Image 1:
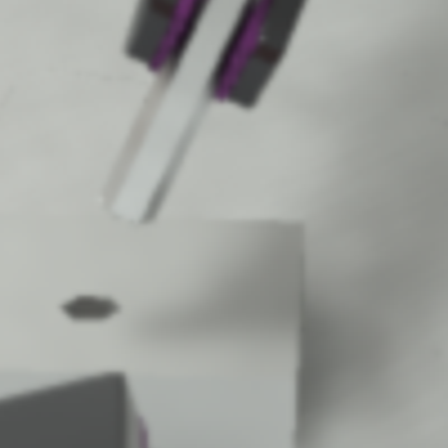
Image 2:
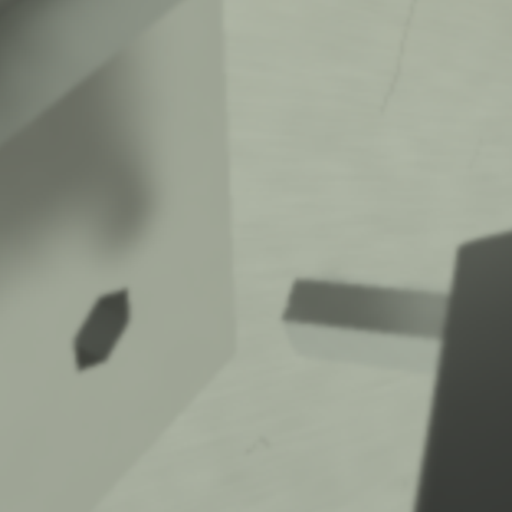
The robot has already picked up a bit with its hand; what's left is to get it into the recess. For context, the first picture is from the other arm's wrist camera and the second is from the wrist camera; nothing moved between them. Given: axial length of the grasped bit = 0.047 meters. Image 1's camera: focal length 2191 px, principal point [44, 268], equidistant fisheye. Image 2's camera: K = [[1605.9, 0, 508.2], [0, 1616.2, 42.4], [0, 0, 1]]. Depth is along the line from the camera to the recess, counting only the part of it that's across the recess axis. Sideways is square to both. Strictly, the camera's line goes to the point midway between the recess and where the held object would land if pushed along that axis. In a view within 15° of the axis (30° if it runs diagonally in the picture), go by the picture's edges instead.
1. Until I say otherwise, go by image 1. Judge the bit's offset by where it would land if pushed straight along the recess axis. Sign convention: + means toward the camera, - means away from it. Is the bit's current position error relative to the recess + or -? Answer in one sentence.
The error is +.
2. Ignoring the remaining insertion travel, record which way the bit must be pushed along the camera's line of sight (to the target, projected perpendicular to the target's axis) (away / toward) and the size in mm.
Away, 8 mm
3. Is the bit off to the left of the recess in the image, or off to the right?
It's off to the right.
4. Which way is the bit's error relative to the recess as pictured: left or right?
Right
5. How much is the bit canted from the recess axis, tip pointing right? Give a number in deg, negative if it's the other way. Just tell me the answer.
-24
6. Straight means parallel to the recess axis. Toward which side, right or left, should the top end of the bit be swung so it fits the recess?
left
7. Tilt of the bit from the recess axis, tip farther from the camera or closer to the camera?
farther
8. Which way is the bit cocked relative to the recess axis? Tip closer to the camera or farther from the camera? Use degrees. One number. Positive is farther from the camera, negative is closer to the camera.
3
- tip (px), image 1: [125, 211]
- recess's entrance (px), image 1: [90, 308]
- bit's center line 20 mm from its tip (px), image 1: [185, 85]
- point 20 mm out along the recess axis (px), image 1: [88, 177]
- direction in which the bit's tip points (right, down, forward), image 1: [-0.38, 0.82, 0.42]
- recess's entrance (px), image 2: [102, 329]
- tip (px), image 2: [306, 313]
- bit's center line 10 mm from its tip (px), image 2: [392, 323]
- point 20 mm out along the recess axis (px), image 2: [276, 418]
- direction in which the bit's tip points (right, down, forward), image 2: [-0.83, 0.01, 0.56]
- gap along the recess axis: 18 mm
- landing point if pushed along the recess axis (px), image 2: [149, 237]
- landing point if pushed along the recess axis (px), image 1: [126, 332]
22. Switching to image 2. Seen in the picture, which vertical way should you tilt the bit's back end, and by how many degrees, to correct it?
Down, 14°
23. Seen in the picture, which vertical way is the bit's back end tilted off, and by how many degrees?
Up, 14°
